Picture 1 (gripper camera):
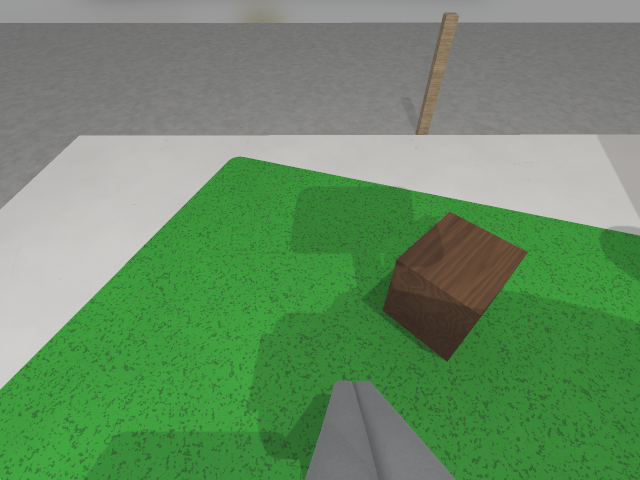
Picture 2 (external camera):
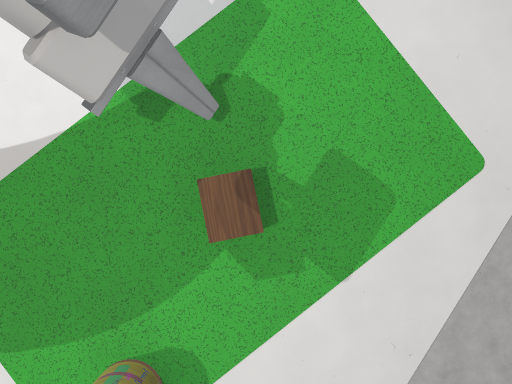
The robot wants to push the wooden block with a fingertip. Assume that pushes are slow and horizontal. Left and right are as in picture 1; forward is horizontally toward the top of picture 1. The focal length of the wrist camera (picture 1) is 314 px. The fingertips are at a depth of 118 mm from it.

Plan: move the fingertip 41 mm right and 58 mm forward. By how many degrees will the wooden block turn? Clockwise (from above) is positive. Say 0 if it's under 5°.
24

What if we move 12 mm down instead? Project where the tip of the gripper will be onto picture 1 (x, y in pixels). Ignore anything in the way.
[350, 400]

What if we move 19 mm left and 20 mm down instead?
[305, 406]

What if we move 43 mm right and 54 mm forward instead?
[430, 275]

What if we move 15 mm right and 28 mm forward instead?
[382, 323]

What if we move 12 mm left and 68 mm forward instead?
[321, 254]
